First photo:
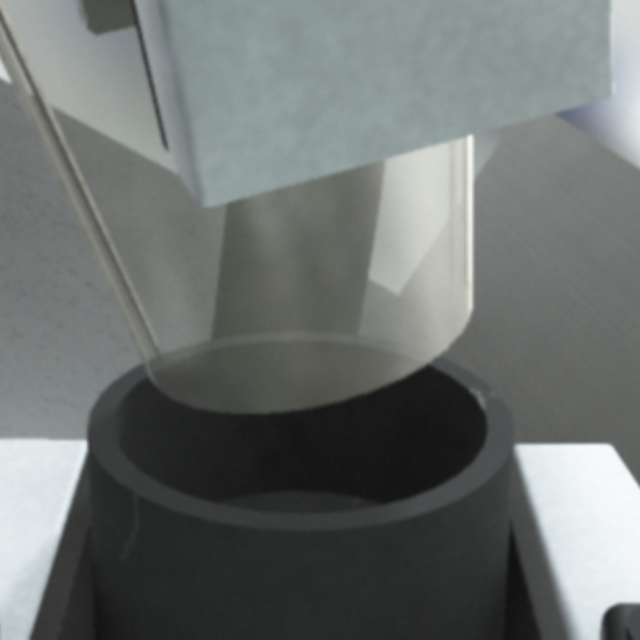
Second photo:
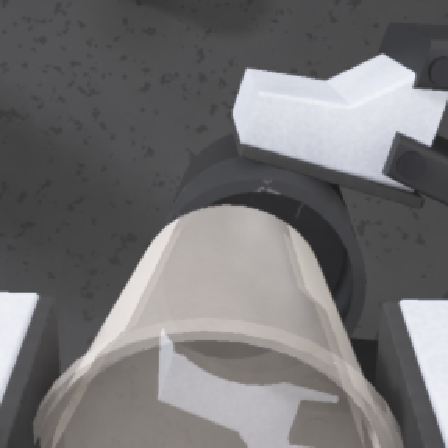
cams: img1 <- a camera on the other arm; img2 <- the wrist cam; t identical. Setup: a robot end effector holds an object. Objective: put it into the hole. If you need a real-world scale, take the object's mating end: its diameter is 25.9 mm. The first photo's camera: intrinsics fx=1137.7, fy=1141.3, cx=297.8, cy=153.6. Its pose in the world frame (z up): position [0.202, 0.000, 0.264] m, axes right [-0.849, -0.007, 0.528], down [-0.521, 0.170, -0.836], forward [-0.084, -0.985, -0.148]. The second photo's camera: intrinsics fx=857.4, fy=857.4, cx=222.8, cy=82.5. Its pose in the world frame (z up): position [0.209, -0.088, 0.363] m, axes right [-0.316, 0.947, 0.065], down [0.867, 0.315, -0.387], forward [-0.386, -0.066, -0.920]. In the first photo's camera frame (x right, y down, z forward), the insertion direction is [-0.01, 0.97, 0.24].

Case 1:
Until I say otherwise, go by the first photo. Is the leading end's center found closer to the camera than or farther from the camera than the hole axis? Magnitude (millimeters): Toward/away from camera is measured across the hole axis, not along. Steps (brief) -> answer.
The first photo: leading end at (308, 324), hole at (300, 413)
The second photo: leading end at (230, 285), hole at (257, 283)
Let g be the gap along the axis, d the offset away from the first photo's camera, and s the offset to the right in the first photo
s ≈ 0.5 mm
In the first photo it looks 6.8 mm out along the axis: 0.9 g + 0.45 d = 6.8
In the second photo it looks -3.9 mm across the axis (right is positive): -0.96 d + 0.3 s = -3.9
Solving: g = 5.4 mm, d = 4.2 mm
Final answer: 4.2 mm farther
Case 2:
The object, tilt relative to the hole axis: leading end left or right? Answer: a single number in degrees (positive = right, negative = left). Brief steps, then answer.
Leading end at (308, 324)
10 mm back along its center line: (281, 207)
If it were straight, that would be at (309, 202)
The difference has a component of 27.2 px left
At about 13.07 px/mm, that's 27.2 / 13.07 = 2.1 mm
Its tail end leans asin(2.1 / 10) = 12° that way, so its leading end points right
Final answer: 12
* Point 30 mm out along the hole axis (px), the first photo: (303, 18)
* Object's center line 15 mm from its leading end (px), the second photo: (225, 354)
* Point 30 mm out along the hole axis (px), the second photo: (256, 382)
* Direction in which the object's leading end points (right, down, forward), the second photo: [0.05, -0.35, 0.93]
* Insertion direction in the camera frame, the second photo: [0.05, -0.14, 0.99]
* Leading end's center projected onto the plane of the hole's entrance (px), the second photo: (231, 271)
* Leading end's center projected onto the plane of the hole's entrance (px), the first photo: (307, 388)
